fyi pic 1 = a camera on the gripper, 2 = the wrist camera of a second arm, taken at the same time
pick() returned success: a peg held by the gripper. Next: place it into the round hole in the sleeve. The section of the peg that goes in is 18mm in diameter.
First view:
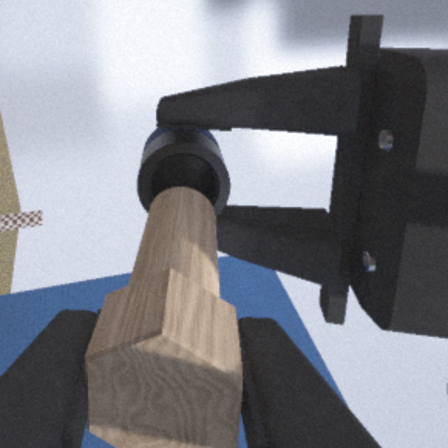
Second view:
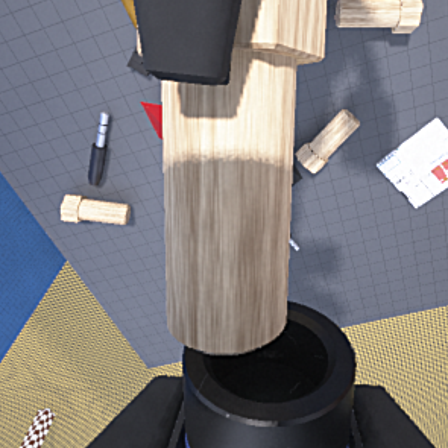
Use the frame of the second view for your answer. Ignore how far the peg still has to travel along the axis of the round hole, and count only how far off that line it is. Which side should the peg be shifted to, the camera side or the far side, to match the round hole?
The camera side, 1 mm.
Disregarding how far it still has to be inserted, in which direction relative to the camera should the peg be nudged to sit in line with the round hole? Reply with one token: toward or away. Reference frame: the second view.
toward
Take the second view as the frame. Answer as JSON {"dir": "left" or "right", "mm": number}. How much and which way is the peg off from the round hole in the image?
{"dir": "left", "mm": 6}
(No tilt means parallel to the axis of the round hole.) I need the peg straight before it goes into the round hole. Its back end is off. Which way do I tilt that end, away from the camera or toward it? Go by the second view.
Toward the camera.
